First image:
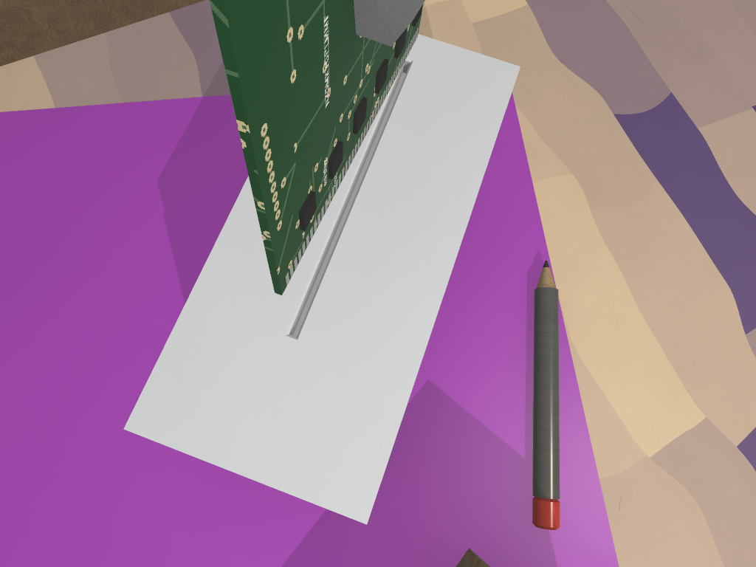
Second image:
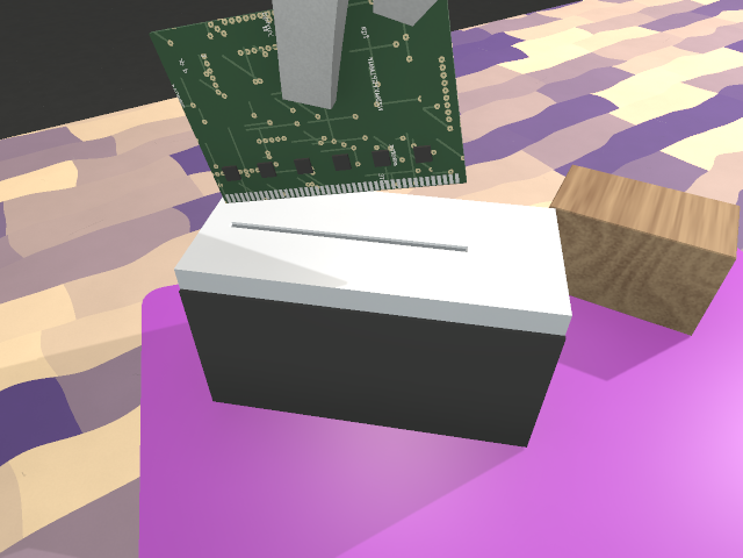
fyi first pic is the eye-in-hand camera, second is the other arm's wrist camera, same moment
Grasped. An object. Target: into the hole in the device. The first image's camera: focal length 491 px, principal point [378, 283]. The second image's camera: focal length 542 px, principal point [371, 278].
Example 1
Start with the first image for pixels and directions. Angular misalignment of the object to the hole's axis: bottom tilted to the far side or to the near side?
near side
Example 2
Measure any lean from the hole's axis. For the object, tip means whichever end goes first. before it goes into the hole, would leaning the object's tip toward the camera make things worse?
yes
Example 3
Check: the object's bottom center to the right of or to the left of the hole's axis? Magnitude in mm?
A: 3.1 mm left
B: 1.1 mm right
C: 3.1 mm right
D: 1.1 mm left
B
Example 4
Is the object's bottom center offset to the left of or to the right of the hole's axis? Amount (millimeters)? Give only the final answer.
1.1 mm right
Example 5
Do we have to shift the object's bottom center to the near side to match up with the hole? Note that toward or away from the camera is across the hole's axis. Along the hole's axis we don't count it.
yes
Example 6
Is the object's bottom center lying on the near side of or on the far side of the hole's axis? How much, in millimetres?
1.7 mm to the far side
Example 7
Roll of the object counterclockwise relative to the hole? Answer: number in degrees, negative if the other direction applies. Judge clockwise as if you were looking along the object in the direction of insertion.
-0.8
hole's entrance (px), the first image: [355, 185]
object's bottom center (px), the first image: [358, 142]
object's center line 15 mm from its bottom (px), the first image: [362, 92]
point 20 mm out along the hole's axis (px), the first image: [354, 146]
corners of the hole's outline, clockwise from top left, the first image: [402, 63], [408, 65], [298, 330], [291, 327]
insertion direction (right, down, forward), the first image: [-0.03, 0.28, 0.96]
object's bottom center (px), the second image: [339, 192]
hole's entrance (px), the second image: [345, 236]
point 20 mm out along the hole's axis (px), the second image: [344, 191]
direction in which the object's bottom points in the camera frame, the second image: [0.21, 0.74, 0.64]
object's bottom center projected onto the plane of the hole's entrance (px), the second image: [340, 235]
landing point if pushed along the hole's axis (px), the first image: [359, 179]
